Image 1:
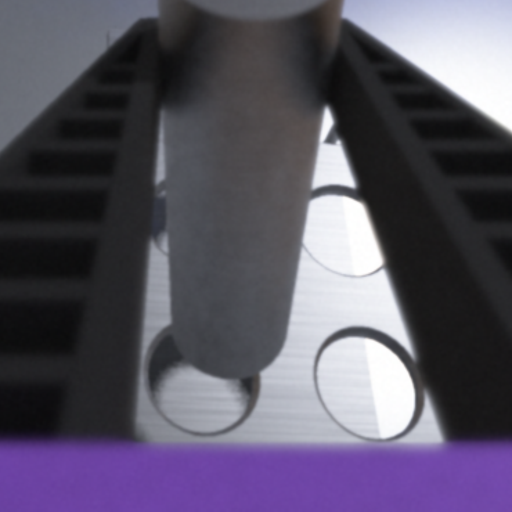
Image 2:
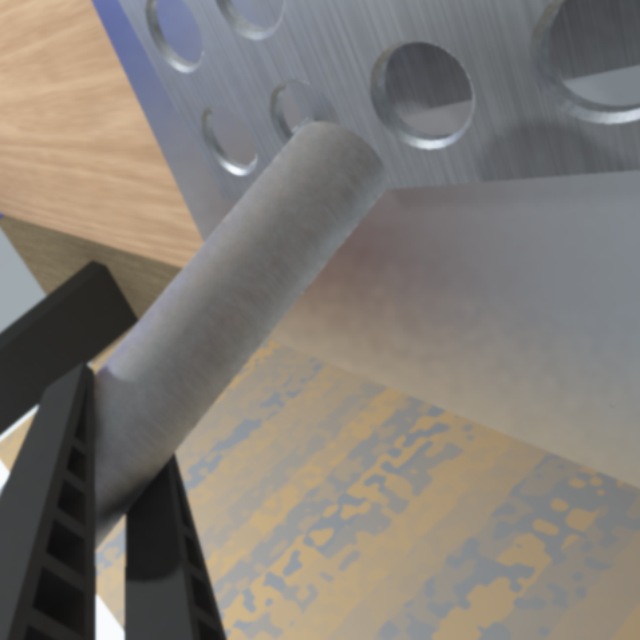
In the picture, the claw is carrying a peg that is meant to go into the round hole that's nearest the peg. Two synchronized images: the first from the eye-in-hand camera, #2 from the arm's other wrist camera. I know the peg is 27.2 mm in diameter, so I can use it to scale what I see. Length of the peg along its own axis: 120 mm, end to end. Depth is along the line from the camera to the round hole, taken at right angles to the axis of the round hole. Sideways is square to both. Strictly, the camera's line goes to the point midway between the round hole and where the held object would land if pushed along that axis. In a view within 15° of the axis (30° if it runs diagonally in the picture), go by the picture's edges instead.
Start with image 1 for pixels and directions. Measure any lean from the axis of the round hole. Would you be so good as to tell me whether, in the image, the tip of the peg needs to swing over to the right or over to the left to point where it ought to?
It needs to swing 10° over to the left.
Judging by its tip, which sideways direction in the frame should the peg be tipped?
Left
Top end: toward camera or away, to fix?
away
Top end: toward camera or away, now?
toward
